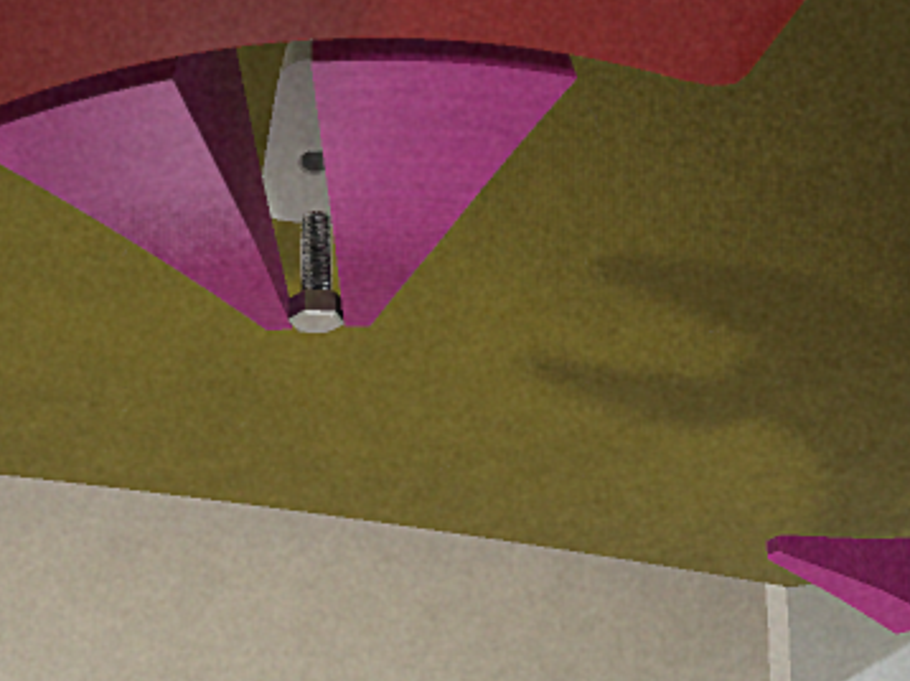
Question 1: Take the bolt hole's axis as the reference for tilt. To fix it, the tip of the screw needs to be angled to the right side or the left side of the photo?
It needs to be angled to the right side.

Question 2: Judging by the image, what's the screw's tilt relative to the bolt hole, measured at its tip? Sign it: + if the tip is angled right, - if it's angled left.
-4°

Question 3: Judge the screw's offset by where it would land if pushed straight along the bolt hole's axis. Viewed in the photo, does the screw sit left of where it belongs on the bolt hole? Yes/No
No

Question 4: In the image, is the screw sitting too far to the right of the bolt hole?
Yes

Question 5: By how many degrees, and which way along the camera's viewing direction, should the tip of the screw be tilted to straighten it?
10° away from the camera

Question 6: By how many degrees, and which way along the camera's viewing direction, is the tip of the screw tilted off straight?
10° toward the camera
